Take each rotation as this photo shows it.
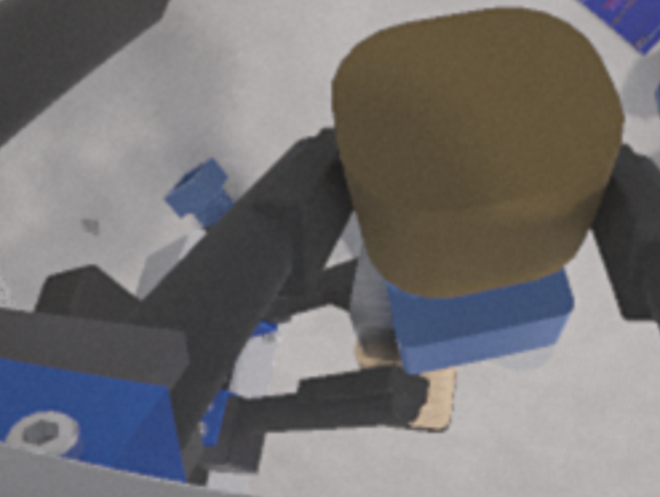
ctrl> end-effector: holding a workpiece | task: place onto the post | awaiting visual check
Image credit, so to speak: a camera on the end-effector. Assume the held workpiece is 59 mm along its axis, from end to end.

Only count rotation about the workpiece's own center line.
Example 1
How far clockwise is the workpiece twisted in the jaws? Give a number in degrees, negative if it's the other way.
-16
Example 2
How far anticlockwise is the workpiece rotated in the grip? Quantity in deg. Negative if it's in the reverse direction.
+16
